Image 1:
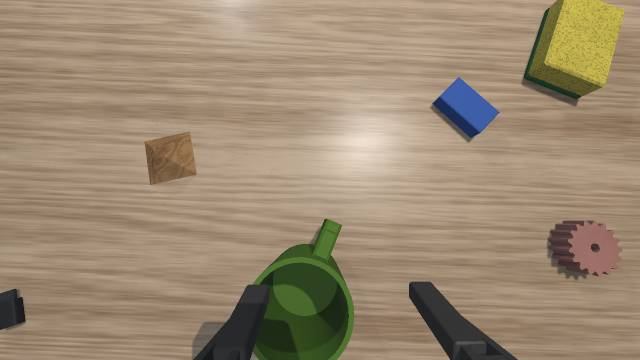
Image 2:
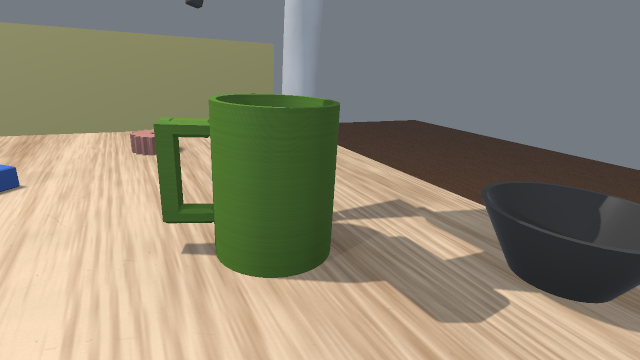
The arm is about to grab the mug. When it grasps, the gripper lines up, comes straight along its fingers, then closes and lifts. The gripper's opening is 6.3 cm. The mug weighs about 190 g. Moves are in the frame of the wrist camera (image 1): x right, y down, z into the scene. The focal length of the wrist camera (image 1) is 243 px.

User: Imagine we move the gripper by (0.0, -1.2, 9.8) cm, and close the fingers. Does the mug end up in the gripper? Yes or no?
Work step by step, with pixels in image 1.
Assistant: Open fingertips: (294, 224) and (367, 223)
Their height above the table: 4.4 cm
Way in: clear.
The fingers overlap it by 3.6 cm from their tips.
Width at the pads: 1.7 cm
Once gripped, the pads press on it head-on.
Weight: about 190 g
Center of mass: (306, 284)
The pads can hold that.
Answer: Yes

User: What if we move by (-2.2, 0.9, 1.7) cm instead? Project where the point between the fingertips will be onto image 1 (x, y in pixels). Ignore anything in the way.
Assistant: (295, 292)

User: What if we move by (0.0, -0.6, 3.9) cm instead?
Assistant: (334, 252)

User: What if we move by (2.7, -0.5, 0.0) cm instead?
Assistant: (399, 280)
